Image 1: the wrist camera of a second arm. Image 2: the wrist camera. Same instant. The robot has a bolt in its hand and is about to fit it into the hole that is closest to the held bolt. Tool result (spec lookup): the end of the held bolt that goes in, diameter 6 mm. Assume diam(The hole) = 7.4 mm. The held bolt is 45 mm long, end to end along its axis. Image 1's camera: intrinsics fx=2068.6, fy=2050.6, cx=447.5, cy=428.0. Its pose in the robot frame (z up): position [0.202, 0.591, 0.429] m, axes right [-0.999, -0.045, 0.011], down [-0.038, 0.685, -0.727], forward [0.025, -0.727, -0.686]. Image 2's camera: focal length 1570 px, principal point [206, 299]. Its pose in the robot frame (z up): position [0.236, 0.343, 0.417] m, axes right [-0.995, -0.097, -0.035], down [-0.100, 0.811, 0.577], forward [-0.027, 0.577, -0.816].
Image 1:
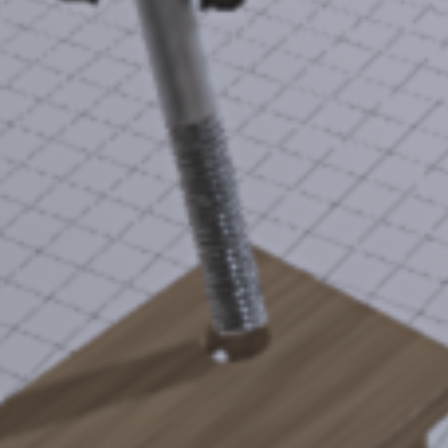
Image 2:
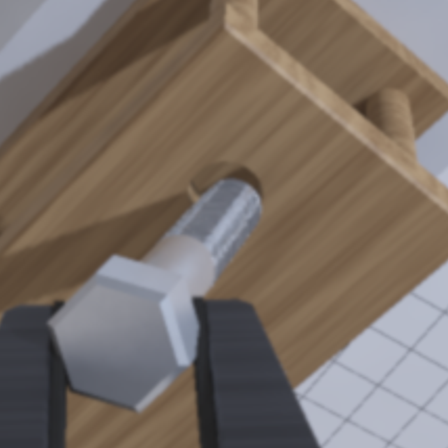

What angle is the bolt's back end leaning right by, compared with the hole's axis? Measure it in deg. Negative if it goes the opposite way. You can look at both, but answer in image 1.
-8
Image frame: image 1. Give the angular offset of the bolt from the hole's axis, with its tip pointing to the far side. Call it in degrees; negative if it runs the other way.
-19
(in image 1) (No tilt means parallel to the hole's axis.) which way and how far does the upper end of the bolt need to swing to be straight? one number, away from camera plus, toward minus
-19°
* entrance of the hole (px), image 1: [235, 338]
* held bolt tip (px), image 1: [241, 324]
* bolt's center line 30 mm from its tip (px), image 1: [177, 53]
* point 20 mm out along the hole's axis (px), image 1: [223, 189]
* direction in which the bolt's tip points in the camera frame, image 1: [0.17, 0.89, 0.42]
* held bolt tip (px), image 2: [232, 207]
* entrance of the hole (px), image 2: [225, 193]
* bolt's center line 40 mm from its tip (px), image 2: [133, 325]
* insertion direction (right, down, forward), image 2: [0.04, -0.58, 0.82]
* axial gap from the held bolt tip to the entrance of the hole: 2.2 mm
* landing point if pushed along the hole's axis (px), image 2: [232, 195]
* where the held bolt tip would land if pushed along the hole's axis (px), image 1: [242, 340]
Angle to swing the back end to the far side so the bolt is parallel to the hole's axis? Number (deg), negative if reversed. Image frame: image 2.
19
